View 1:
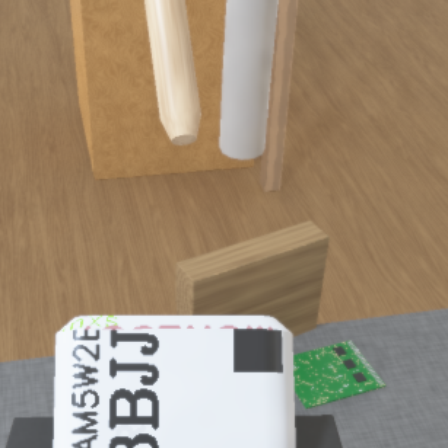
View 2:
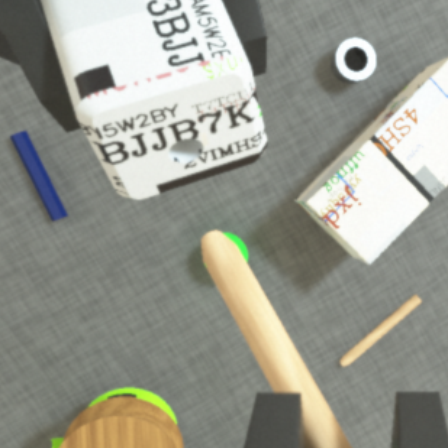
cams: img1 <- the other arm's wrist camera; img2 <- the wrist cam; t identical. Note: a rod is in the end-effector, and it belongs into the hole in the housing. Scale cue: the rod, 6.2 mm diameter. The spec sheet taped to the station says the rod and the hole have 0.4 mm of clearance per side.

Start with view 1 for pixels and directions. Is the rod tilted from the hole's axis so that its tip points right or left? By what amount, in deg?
Right, 7.2°

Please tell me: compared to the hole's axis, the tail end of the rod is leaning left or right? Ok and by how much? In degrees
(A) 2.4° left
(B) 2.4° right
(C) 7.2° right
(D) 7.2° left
D

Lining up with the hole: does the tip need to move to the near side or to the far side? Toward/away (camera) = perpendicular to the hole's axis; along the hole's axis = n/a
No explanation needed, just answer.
Far side

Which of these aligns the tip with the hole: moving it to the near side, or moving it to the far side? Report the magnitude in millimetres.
Far side, 10.6 mm

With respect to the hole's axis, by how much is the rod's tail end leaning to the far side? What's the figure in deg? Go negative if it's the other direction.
-1.6
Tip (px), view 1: (183, 139)
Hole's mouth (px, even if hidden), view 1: (176, 339)
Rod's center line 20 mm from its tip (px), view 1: (166, 16)
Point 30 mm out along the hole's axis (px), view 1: (175, 157)
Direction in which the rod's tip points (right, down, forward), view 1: [0.14, 0.98, -0.14]
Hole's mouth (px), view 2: (186, 150)
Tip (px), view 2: (211, 238)
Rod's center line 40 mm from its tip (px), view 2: (318, 430)
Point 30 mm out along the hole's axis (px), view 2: (232, 273)
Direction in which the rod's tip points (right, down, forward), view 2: [-0.51, -0.76, 0.40]
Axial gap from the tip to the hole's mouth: 28.3 mm
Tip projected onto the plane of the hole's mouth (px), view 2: (167, 117)
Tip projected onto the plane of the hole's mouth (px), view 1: (184, 325)
